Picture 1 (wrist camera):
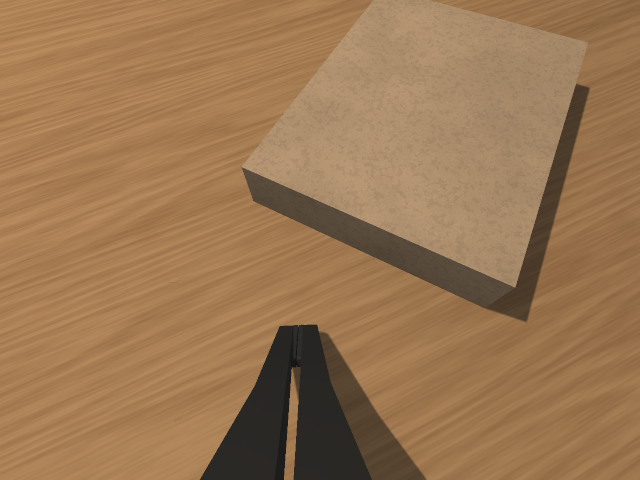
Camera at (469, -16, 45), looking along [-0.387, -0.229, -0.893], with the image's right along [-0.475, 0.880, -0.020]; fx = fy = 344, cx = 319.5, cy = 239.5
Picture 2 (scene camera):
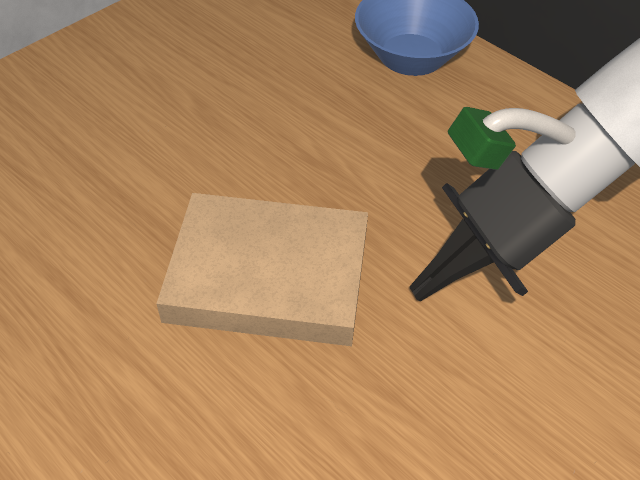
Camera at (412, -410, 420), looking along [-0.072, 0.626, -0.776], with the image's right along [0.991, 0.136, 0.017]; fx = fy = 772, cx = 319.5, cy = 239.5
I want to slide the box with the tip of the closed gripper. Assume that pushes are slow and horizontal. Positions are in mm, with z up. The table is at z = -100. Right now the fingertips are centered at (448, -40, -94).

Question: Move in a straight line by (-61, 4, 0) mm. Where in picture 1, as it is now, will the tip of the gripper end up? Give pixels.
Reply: (371, 215)

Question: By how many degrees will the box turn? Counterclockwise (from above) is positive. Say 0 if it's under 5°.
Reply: 0
